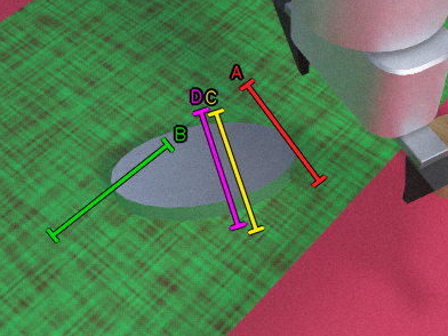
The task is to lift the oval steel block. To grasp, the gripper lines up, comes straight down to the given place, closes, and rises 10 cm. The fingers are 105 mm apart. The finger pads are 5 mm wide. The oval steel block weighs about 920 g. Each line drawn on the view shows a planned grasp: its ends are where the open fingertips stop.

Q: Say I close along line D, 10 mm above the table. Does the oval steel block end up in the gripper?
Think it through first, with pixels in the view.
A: Open fingertips: [200, 111] and [238, 226]
Way in: clear.
The fingers overlap it by 7 mm from their tips.
Width at the pads: 68 mm
Once gripped, the pads press on it about 5° from head-on.
Weight: about 920 g
Center of mass: [205, 170], 10 mm horizontally from the middle of where it's gripped
The pads can hold that.
Answer: Yes
